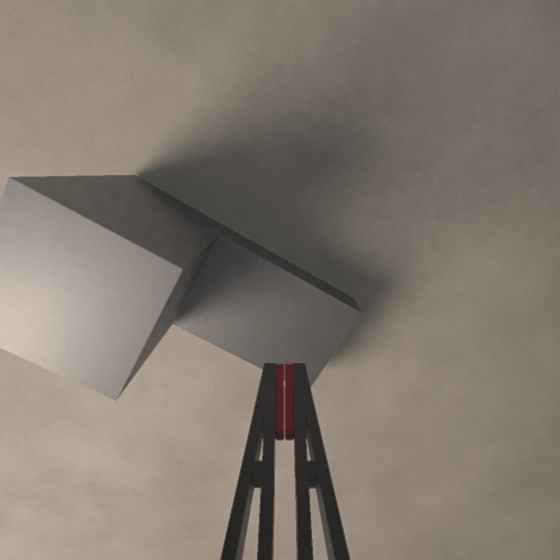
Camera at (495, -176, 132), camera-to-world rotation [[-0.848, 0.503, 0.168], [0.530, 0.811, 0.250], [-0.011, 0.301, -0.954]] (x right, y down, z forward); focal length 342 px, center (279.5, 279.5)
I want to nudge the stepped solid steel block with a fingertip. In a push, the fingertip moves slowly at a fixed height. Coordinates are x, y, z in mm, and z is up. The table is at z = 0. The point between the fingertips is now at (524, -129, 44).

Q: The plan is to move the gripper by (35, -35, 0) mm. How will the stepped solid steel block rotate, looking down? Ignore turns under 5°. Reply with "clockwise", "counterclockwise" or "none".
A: clockwise

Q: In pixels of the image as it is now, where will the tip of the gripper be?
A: (115, 334)

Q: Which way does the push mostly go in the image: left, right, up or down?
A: left

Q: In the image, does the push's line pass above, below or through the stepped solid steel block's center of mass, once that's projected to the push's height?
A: Below it

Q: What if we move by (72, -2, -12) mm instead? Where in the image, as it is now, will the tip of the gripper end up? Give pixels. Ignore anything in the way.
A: (112, 436)

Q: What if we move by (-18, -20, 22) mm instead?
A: (304, 314)
